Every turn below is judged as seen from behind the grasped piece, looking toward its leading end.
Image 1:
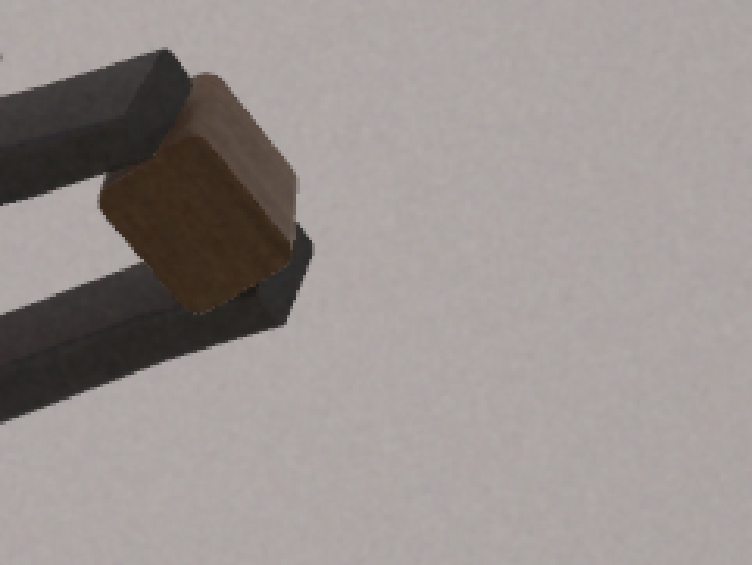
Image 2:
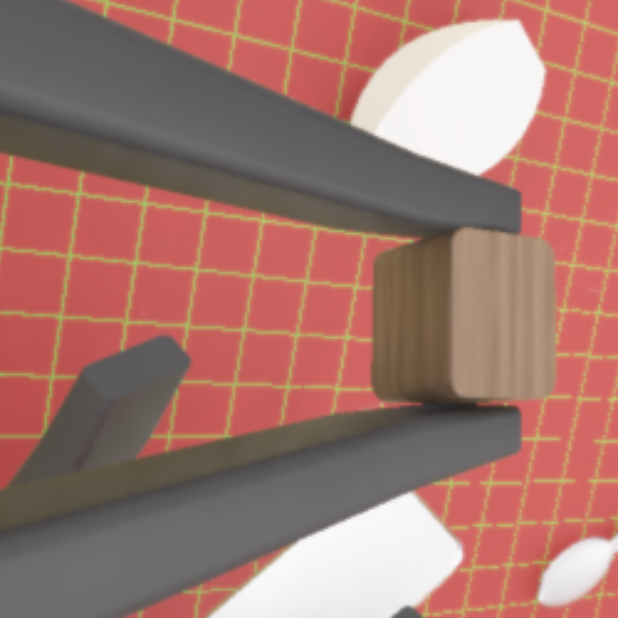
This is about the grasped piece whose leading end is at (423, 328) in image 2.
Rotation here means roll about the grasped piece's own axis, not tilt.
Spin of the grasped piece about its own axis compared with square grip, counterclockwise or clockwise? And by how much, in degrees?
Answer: clockwise, 4°
